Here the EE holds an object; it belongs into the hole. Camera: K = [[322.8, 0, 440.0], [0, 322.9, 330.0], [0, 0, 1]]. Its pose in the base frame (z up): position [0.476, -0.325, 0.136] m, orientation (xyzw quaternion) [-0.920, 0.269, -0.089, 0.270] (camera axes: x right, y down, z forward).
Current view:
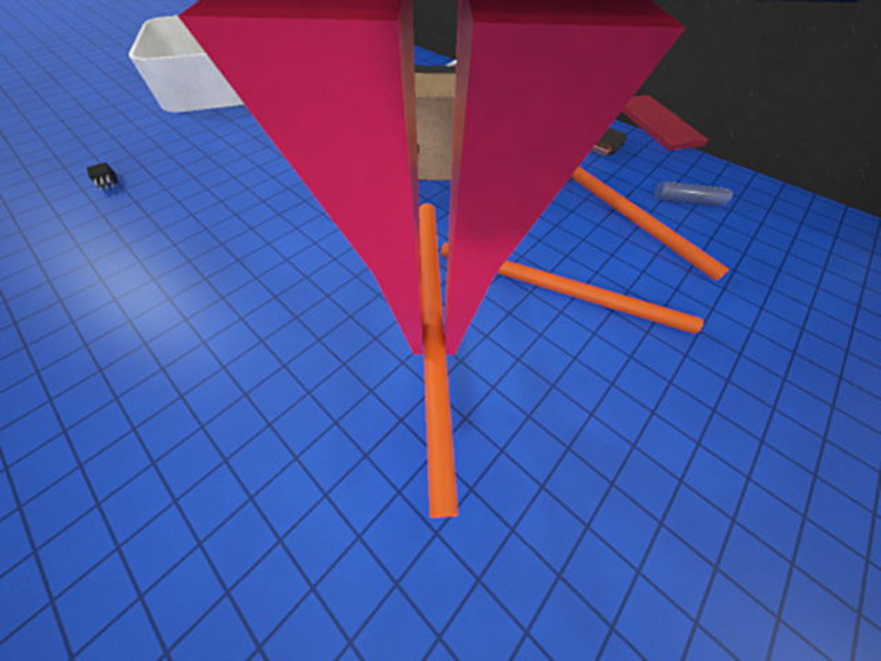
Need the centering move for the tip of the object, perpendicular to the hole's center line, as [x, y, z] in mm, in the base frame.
[-8.7, 5.5, -7.8]

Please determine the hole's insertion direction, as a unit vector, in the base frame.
[0.54, 0.84, 0.00]

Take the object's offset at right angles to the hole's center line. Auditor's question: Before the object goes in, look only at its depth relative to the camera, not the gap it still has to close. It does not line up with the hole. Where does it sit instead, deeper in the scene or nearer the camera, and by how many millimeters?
Nearer the camera, 8.6 mm

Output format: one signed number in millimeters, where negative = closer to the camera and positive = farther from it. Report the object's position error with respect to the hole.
-8.6

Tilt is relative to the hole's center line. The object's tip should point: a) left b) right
b

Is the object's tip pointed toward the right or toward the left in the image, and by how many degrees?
Toward the left, 3°

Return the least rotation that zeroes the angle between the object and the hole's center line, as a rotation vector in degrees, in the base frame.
[0, 0, -3]

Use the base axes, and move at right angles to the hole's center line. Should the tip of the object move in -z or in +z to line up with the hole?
-z
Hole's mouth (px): (413, 150)
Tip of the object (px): (426, 210)
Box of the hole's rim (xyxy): [406, 143, 420, 157]
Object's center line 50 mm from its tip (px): (431, 284)
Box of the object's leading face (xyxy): [418, 203, 434, 217]
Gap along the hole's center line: 72.3 mm
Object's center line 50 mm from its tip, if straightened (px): (425, 284)
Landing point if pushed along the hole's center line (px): (428, 138)
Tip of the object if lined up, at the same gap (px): (407, 222)
